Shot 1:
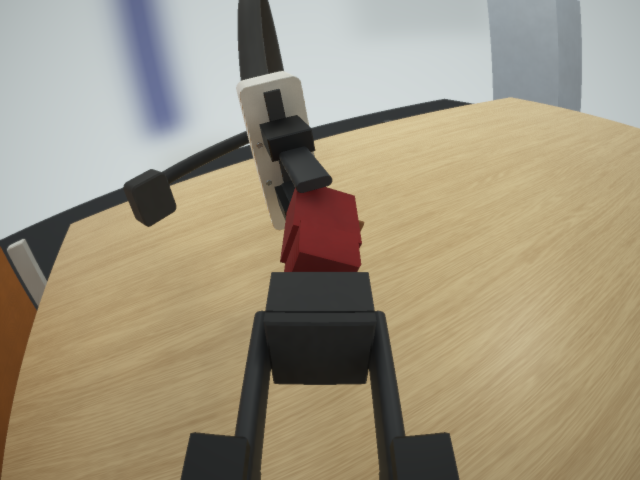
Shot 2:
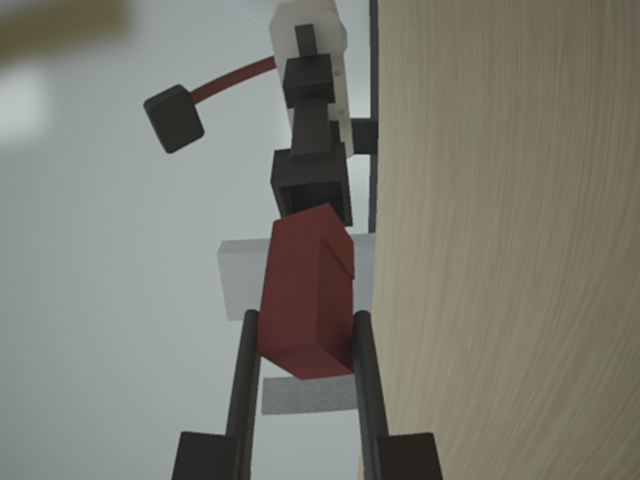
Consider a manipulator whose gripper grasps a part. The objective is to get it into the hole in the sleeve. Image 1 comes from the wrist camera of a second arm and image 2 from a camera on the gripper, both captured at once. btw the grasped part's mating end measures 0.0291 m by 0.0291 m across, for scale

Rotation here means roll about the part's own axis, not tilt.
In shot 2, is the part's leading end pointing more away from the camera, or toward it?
away
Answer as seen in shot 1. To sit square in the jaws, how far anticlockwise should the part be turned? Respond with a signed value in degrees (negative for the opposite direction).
28
